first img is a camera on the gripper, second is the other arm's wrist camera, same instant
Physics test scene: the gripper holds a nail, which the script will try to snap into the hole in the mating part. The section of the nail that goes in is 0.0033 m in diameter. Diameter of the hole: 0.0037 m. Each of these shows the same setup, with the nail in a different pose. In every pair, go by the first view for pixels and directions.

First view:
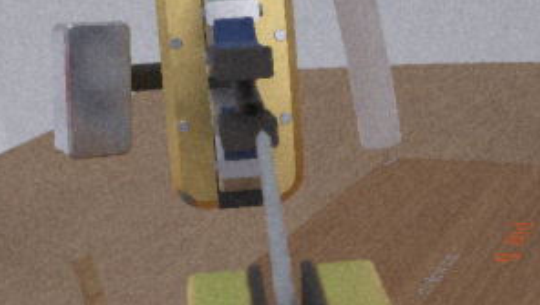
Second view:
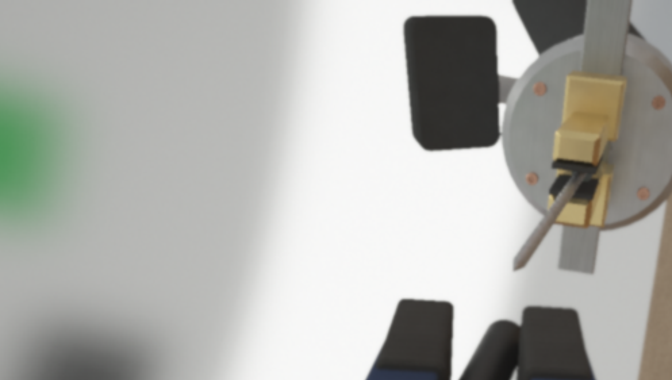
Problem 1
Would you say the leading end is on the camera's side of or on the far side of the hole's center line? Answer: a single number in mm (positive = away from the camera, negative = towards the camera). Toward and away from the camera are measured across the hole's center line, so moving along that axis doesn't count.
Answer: -5.1
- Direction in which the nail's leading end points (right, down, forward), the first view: [0.04, -0.53, 0.84]

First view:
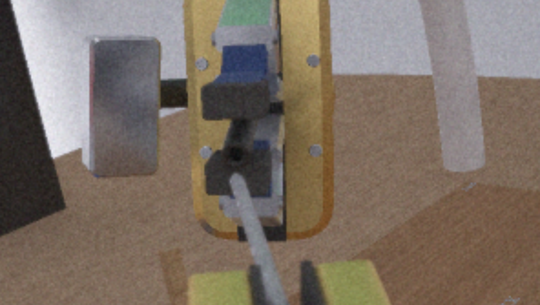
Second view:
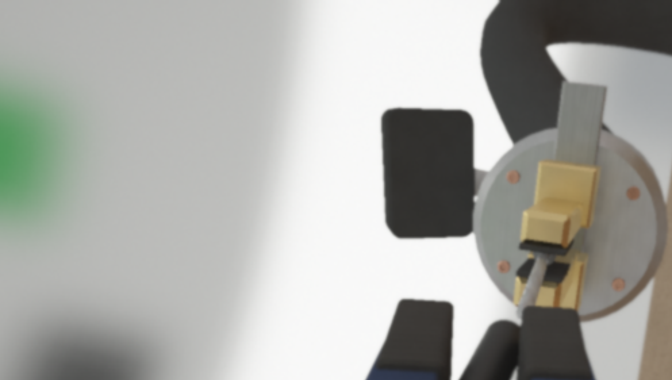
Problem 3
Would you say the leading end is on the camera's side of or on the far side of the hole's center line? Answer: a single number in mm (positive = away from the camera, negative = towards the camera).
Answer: 0.8
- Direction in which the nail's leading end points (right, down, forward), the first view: [-0.03, -0.38, 0.92]
